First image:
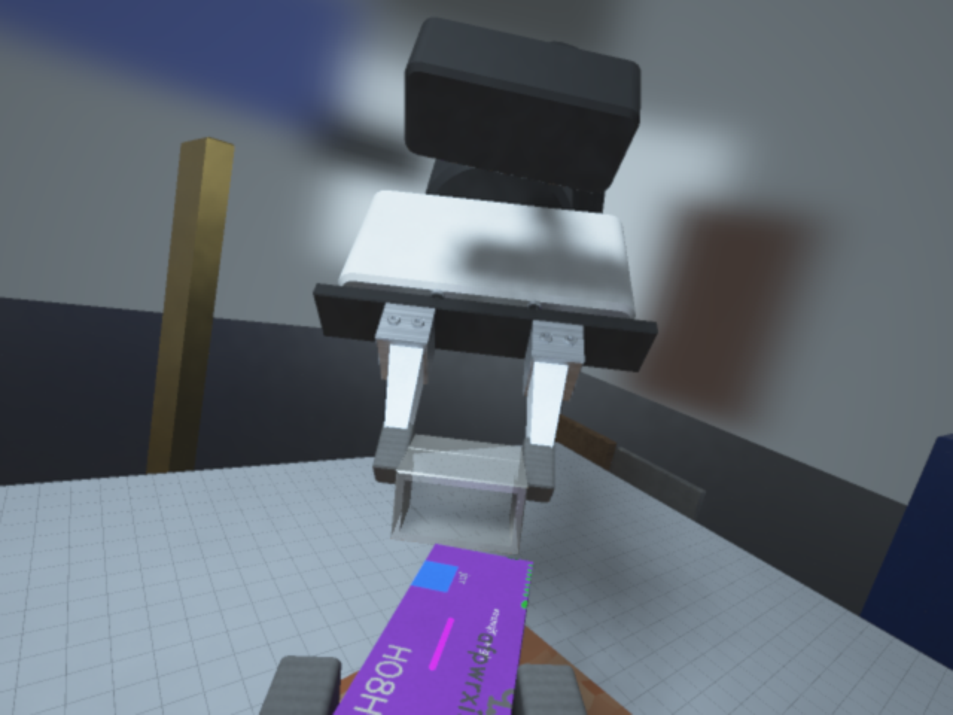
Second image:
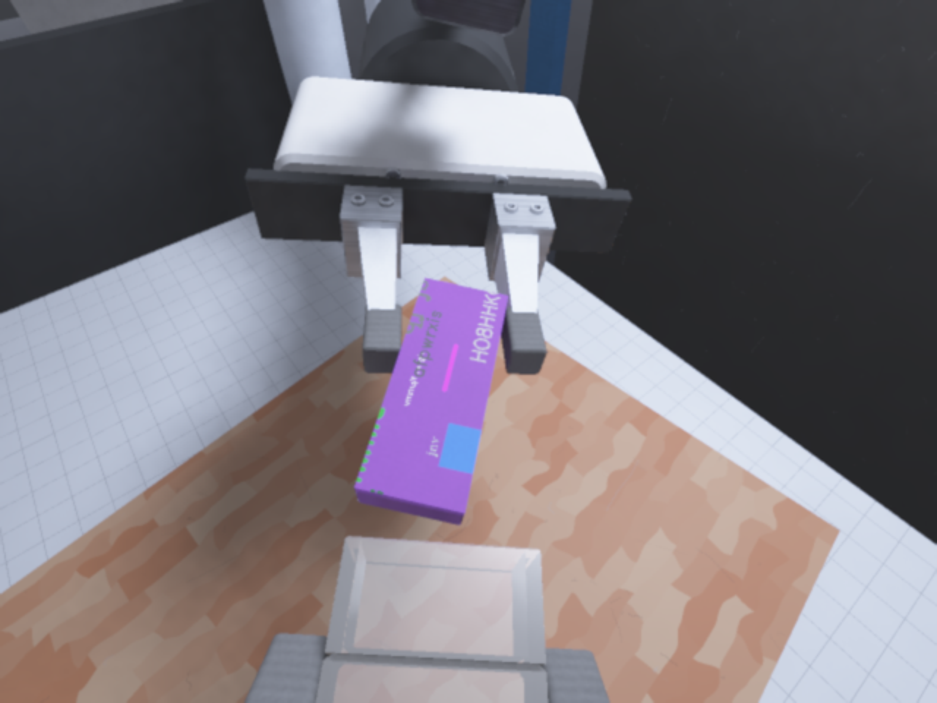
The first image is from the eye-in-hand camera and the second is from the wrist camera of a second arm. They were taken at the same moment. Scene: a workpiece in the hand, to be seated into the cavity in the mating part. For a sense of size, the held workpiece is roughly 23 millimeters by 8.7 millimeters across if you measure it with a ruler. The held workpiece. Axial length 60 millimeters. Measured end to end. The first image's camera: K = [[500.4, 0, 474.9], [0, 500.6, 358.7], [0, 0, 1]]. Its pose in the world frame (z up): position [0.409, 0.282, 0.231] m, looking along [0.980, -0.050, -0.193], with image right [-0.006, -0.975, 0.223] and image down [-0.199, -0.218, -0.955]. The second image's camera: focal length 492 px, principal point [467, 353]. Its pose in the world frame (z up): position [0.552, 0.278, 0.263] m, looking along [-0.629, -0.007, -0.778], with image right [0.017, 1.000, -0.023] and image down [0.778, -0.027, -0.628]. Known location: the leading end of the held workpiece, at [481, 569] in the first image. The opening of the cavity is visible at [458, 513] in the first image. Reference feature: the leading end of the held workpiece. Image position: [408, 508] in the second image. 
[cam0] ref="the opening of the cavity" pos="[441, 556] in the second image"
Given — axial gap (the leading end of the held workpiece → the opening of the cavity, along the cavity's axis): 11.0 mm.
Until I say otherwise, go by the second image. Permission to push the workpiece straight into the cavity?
Not yet. Swing the workpiece's rear end 9° to the left and 3° further from the camera, pivoting on its leading end. Shift the workpiece 7 mm to the right and 8 mm nearer to the camera. Then push it straight in.
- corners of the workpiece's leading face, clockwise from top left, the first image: [437, 544], [530, 562], [527, 594], [434, 576]
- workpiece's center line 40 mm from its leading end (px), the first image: [437, 696]
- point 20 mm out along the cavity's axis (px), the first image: [451, 556]
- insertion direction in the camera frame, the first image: [0.04, -0.15, 0.99]
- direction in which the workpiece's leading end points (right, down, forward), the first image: [0.18, -0.08, 0.98]
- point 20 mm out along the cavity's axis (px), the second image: [447, 456]
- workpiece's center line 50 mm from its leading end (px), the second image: [457, 323]
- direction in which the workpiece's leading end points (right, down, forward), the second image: [-0.19, 0.81, -0.55]
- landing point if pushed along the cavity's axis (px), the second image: [402, 564]
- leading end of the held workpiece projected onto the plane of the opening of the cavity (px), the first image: [482, 544]
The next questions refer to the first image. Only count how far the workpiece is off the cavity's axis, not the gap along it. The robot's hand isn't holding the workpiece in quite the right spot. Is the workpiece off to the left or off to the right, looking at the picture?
It's off to the right.
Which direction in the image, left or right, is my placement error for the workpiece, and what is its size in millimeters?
Right, 7 mm
